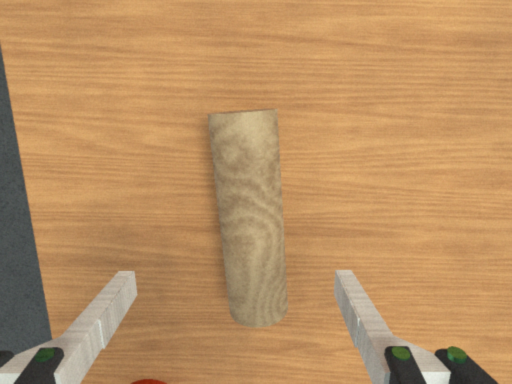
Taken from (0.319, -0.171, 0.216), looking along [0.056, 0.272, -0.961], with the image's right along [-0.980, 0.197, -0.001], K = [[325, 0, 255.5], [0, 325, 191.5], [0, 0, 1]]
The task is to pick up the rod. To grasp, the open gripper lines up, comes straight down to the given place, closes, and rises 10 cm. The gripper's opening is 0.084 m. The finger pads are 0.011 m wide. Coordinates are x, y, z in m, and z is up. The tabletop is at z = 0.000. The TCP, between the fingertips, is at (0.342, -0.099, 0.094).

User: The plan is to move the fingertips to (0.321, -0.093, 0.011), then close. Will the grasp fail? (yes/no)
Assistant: no

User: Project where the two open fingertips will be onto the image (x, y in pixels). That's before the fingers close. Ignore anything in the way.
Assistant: (213, 218) and (338, 217)

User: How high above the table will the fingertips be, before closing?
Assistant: 0.011 m
